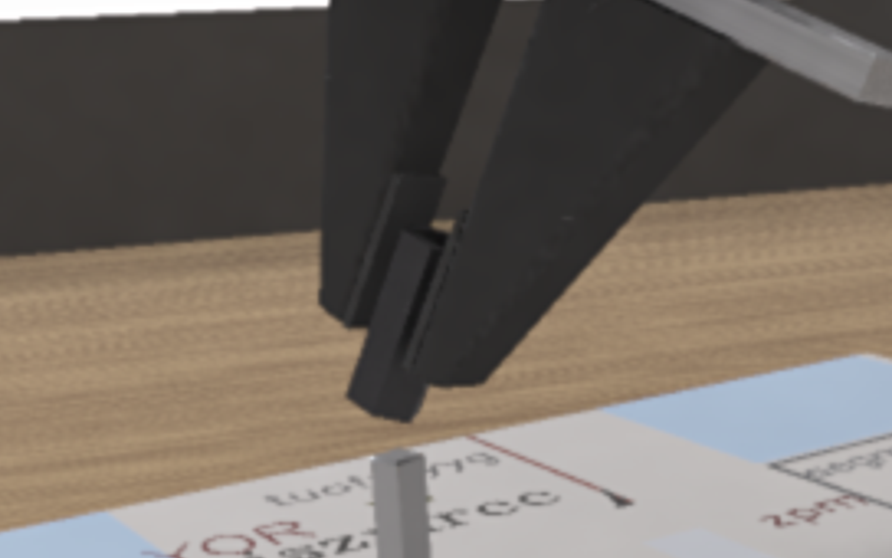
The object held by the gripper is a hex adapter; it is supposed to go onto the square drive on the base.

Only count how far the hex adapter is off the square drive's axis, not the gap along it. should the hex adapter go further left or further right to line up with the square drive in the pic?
further right

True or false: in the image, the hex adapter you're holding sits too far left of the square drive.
True

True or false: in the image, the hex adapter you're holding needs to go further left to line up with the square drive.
False

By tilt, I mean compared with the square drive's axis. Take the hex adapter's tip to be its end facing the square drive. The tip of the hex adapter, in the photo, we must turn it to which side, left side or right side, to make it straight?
right

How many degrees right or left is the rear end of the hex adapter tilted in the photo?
22° right.

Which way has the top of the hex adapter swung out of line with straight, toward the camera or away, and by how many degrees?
Toward the camera, 9°

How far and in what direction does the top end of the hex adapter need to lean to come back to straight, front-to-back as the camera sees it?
9° away from the camera

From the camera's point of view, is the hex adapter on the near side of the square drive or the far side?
The far side.

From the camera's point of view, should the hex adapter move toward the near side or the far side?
Toward the near side.

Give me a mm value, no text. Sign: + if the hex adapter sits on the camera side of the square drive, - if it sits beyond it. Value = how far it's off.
-3
